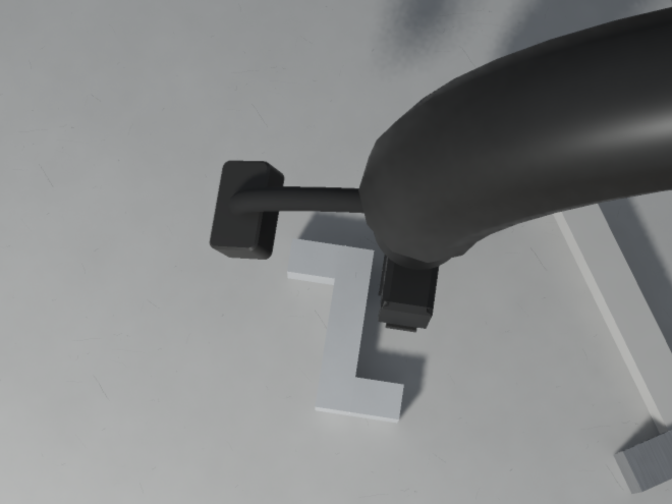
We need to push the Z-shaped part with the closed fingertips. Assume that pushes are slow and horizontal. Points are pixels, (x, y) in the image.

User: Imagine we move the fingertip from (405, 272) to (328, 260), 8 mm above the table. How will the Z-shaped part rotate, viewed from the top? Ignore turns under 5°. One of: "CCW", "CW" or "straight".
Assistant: CCW
